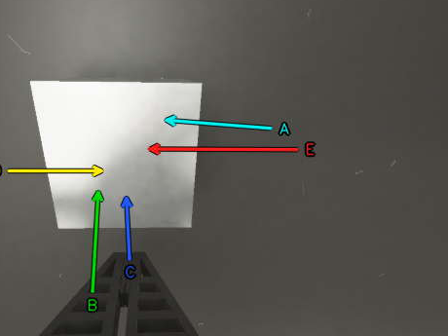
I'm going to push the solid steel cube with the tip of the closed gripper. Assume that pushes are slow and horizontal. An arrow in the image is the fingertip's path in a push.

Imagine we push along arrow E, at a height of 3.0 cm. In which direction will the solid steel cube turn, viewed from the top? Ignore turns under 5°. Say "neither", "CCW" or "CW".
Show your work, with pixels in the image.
The push goes from (296, 149) to (150, 149).
In the image, it goes mostly left.
The center of mass is at (127, 145).
The push's line passes through the center of mass.
Pushing left, through the center of mass, slides it with almost no turn.
Answer: neither
